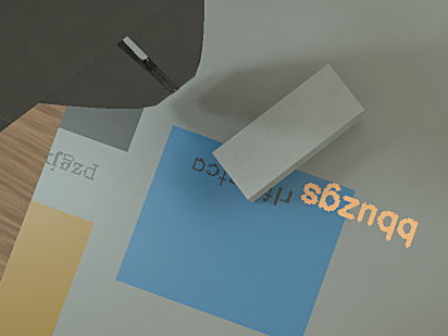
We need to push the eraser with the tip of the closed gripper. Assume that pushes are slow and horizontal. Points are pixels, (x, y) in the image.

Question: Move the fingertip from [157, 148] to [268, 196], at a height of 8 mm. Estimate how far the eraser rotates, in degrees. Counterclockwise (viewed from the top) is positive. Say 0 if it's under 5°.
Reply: 46

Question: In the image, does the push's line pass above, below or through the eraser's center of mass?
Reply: Below it

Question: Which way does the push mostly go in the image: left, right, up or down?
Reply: right
